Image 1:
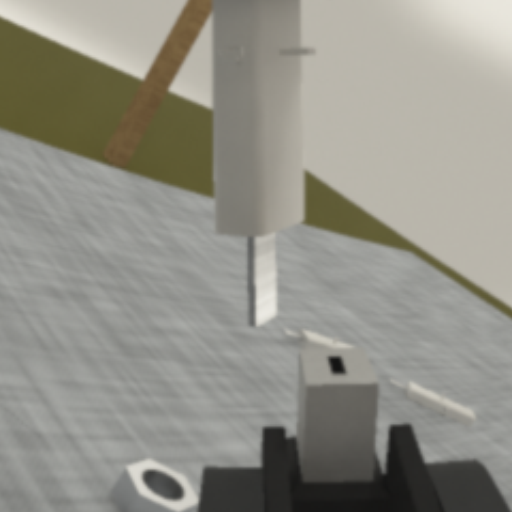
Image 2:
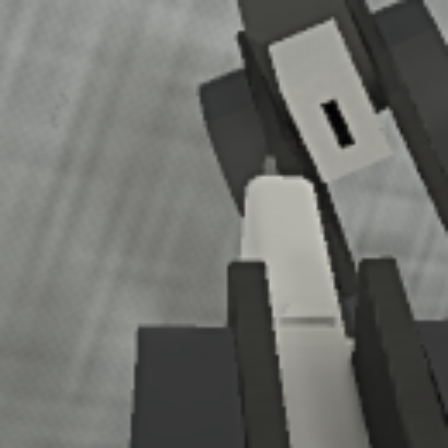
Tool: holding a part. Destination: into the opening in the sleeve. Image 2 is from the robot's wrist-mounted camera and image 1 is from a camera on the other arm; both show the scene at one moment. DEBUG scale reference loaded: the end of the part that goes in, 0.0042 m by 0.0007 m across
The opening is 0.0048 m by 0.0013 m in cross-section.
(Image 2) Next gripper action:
Tilt the part's tail end 2 degrees right, pivoting on its tip. Roll it 27 degrees counterclockwise, as seen from its tail end. Move the part 7 mm right and 1 mm towards the camera. Then guide it straight in.

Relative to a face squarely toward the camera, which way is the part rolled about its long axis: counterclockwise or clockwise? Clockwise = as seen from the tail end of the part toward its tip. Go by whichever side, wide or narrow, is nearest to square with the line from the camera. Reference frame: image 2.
Clockwise
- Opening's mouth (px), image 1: (336, 365)
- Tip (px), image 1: (262, 320)
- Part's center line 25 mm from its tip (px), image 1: (258, 45)
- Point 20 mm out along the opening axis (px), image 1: (343, 152)
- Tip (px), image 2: (267, 178)
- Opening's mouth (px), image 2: (338, 124)
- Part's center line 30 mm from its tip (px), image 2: (302, 405)
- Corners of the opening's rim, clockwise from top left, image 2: (320, 104), (335, 98), (355, 143), (341, 149)
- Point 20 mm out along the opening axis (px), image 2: (383, 246)
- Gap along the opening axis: 4 mm
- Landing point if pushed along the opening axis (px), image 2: (261, 154)
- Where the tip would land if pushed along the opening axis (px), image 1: (261, 364)
